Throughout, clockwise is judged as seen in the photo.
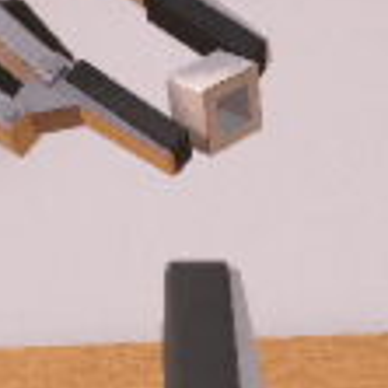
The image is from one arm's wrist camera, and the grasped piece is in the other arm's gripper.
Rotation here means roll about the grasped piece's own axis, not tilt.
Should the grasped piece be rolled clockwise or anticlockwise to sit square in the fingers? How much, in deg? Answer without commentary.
24 degrees anticlockwise

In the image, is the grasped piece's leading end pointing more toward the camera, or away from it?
Toward
